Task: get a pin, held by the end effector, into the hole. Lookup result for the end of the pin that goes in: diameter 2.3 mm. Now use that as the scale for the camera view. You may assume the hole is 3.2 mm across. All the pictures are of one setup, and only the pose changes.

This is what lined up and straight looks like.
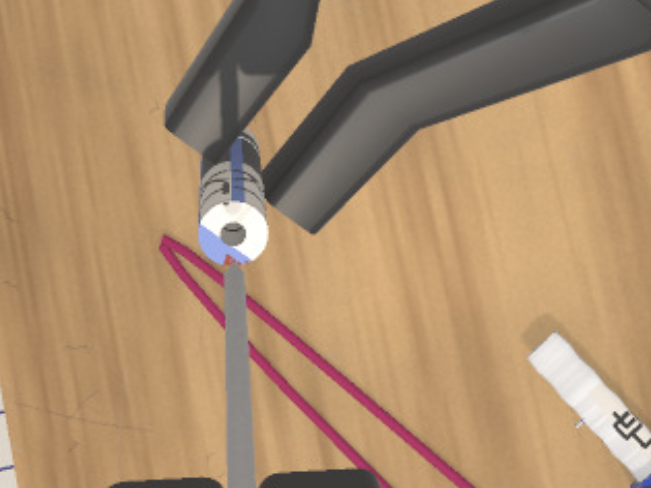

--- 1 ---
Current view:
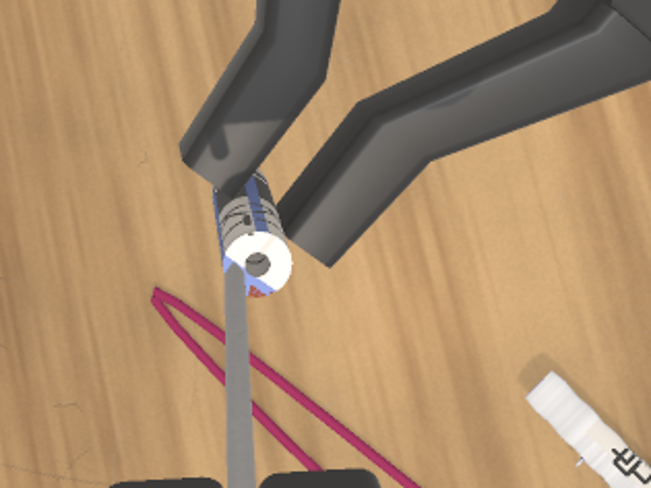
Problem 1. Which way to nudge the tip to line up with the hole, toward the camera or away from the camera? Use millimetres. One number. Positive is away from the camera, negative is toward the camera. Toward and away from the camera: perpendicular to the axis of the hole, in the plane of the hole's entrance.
4.2
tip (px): [234, 263]
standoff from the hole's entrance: 8.6 mm

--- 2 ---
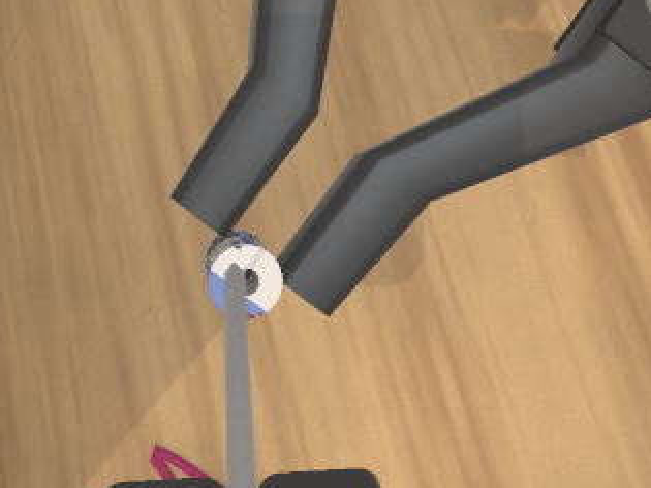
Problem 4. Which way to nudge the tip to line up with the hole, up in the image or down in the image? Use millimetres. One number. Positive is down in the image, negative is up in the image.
2.2
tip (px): [234, 263]
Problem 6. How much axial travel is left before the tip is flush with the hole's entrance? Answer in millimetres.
Unclear from nearly end-on: probably 0 to 6 mm. A look from the side would help.

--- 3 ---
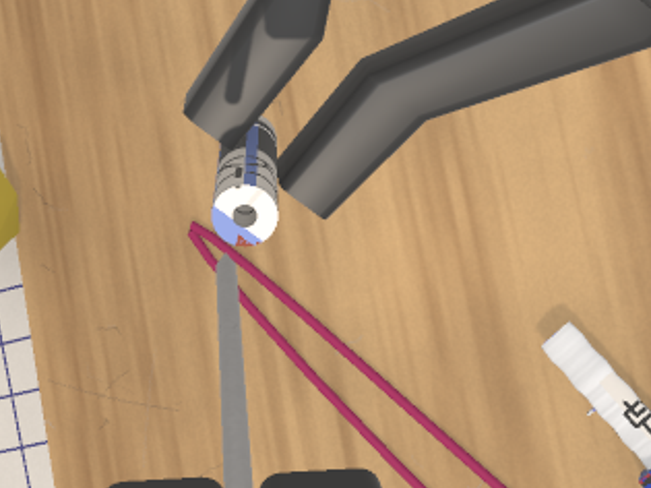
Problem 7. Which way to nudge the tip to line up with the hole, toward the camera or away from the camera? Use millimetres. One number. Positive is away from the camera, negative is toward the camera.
2.0
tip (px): [225, 254]
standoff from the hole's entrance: 16.7 mm
